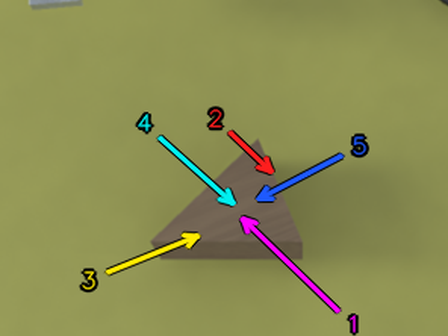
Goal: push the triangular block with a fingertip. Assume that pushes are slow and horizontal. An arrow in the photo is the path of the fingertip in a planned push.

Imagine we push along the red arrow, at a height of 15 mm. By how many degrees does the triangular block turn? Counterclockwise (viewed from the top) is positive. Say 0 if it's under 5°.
-29
